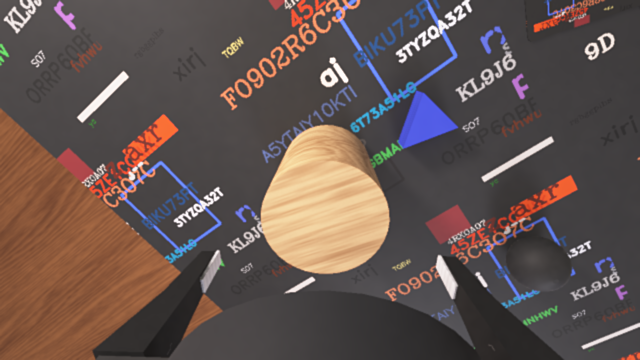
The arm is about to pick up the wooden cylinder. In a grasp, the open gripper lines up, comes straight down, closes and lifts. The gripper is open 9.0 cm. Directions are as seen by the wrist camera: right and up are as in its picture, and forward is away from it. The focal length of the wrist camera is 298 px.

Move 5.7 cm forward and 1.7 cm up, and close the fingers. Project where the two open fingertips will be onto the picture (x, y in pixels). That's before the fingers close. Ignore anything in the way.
[250, 205] and [399, 207]

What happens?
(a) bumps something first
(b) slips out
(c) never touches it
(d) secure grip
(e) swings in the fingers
d
